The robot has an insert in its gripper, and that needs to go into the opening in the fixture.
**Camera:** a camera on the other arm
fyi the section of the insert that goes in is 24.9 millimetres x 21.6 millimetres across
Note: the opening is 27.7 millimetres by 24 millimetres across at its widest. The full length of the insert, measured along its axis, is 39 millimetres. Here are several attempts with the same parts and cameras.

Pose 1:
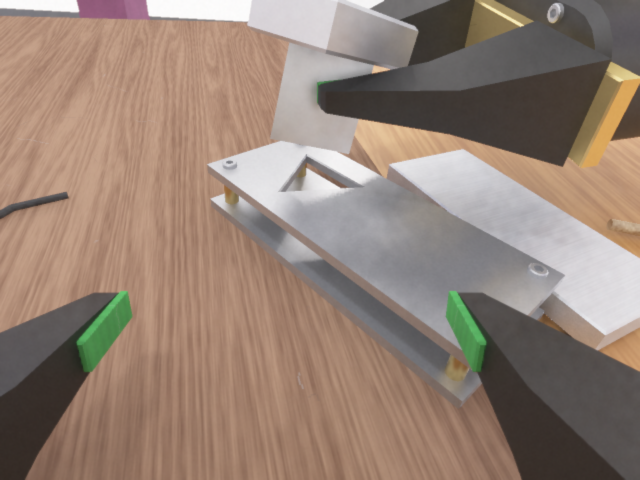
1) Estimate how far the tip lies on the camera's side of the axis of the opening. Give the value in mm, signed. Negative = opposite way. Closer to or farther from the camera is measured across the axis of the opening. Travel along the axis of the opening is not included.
1.9

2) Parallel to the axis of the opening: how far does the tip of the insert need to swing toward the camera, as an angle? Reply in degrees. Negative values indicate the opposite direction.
-12.5
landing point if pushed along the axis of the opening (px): x=303, y=178

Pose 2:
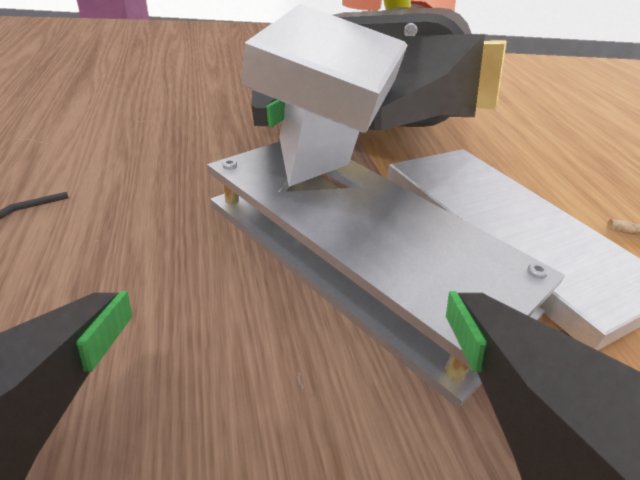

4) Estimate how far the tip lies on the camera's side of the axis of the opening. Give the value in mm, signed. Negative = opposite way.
4.6

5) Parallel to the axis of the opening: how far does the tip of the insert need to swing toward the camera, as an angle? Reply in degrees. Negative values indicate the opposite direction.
8.7
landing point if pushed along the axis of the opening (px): x=304, y=182

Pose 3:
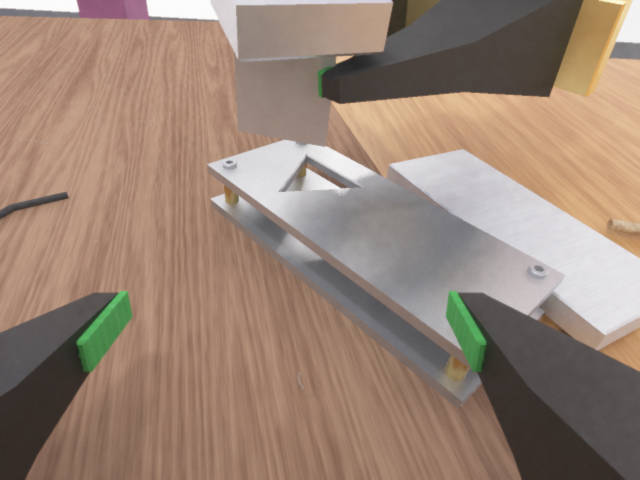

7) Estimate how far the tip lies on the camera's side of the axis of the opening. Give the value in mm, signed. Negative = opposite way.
10.1

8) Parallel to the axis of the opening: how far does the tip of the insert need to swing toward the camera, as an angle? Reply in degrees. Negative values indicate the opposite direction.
7.7
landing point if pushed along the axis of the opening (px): x=285, y=190

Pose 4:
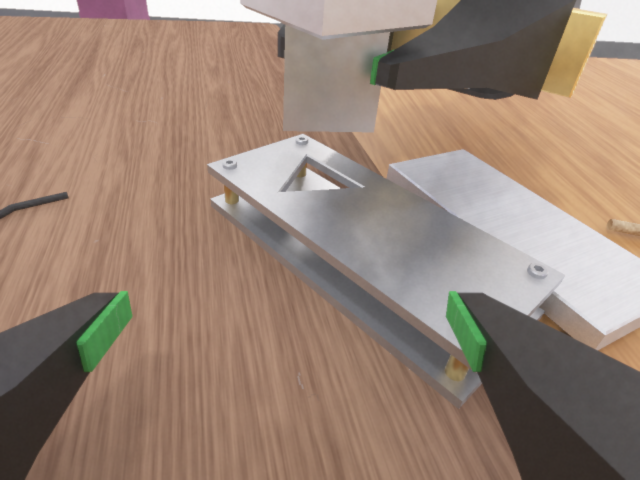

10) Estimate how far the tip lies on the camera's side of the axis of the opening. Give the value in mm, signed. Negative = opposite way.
11.2

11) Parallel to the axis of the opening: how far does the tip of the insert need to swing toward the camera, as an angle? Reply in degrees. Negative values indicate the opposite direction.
0.0
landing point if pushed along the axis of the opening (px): x=319, y=194

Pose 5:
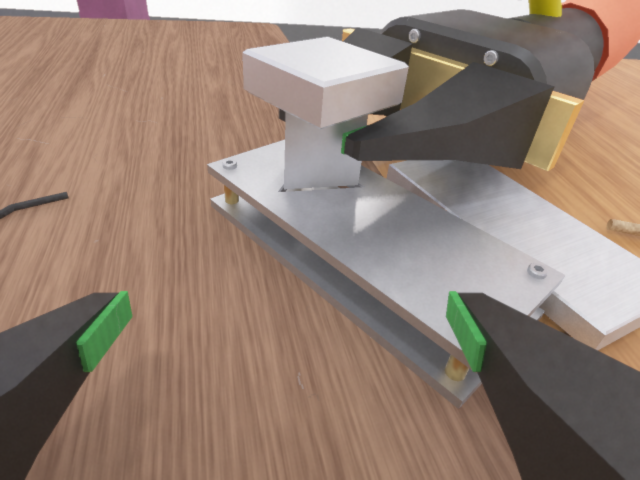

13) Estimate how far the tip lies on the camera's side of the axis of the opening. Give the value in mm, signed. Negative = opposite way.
0.0

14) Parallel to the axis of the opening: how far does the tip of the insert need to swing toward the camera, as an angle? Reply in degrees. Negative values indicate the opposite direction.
0.0
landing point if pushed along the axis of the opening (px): x=316, y=176
